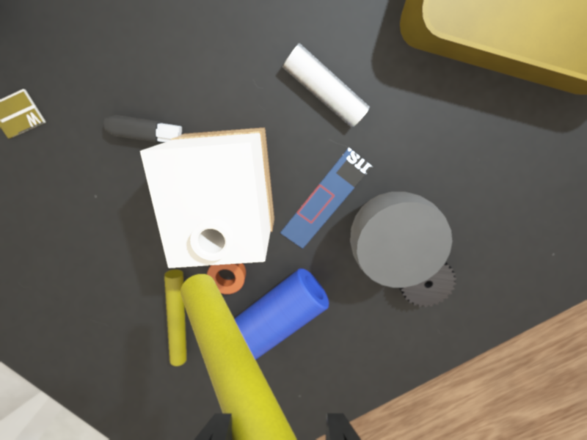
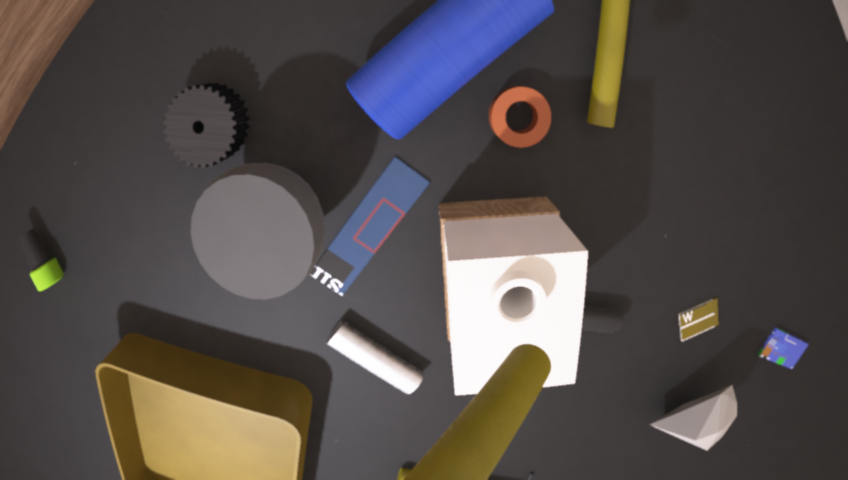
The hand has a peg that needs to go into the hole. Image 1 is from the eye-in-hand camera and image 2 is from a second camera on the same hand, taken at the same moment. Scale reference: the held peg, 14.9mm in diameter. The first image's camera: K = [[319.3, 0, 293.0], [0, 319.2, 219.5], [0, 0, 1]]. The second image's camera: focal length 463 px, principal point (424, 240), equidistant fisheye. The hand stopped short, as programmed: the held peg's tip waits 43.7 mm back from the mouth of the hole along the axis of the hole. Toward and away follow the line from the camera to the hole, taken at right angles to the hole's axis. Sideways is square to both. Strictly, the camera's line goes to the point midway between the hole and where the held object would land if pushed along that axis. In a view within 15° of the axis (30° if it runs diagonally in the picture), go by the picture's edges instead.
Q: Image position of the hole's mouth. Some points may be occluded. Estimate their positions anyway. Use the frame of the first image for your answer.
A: (211, 242)

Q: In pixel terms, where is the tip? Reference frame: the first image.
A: (198, 288)

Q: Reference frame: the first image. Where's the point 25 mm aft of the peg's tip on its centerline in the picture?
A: (214, 327)

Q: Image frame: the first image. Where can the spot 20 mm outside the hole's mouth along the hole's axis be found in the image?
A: (201, 258)

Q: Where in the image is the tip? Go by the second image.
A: (529, 364)

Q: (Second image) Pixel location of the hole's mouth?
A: (519, 304)

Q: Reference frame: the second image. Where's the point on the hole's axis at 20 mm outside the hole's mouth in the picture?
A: (528, 330)

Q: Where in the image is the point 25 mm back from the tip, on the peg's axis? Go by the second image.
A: (502, 403)

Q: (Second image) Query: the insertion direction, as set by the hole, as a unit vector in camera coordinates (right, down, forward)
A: [0.00, -0.37, 0.93]

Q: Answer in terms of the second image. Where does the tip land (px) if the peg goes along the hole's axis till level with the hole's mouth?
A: (508, 299)

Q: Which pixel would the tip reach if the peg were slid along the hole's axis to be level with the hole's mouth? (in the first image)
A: (219, 245)

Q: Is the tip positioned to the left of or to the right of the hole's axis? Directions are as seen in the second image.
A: left

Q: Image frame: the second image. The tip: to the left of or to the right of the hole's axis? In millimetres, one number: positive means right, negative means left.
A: -3.6

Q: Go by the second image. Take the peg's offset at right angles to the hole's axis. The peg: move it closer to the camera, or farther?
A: Farther

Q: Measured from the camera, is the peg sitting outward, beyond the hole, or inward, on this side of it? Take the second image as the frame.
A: Inward

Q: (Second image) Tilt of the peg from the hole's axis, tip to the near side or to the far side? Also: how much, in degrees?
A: far side, 18°

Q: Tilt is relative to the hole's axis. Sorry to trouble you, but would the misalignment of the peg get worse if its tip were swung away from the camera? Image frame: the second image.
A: Yes

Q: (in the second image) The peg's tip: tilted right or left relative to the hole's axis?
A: right

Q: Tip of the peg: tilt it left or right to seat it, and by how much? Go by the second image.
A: Left by 24°

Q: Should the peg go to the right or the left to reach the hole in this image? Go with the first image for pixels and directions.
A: The left

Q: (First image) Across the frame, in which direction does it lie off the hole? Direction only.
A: right
